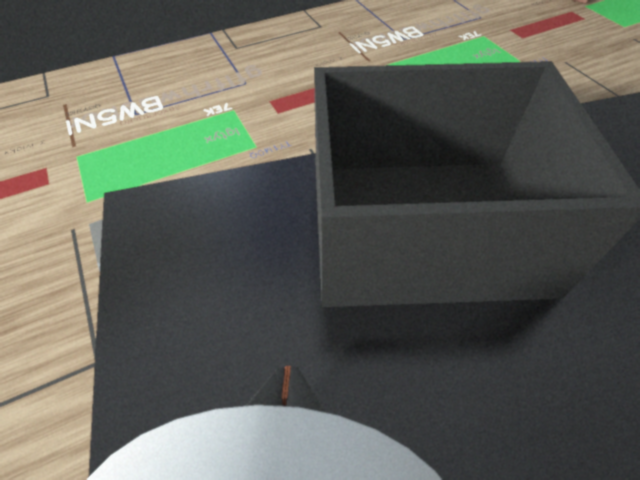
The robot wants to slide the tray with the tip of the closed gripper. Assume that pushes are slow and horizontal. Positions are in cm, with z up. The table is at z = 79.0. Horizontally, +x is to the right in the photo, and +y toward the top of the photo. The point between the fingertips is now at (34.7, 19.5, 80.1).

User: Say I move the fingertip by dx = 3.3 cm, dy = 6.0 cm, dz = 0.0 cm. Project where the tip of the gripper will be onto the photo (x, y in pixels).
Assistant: (375, 236)

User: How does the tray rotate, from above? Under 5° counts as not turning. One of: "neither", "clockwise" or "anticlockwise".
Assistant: clockwise
